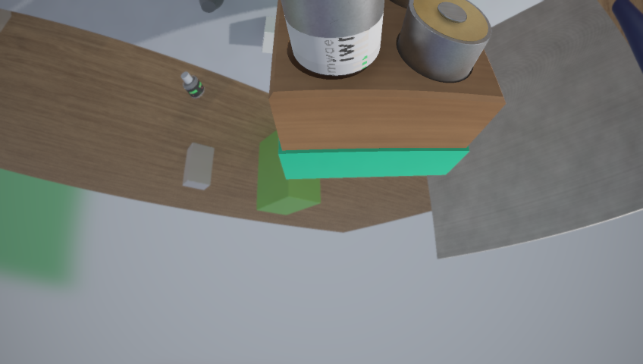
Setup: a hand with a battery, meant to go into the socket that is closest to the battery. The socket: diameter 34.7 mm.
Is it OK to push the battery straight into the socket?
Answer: Not yet. Swing the battery's back end 4.9° to the right, pivoting on its tip. Move the battery 2.0 mm to the left and 3.0 mm away from the viewer. Then guide it straight in.
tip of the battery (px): [336, 43]
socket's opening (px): [330, 46]
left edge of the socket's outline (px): [287, 45]
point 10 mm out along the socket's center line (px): [331, 28]
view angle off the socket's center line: 45.9°
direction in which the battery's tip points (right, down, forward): [0.09, 0.34, 0.94]
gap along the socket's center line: 4.8 mm
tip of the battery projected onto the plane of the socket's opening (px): [335, 52]
